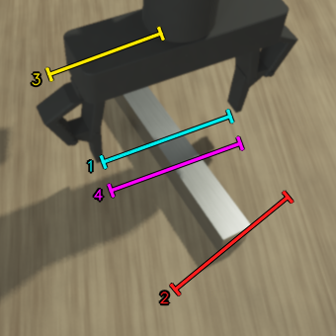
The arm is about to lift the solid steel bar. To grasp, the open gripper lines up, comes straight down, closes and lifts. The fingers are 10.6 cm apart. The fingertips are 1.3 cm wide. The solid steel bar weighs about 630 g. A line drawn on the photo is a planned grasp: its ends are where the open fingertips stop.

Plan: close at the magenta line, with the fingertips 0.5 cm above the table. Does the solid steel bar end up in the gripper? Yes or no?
Yes
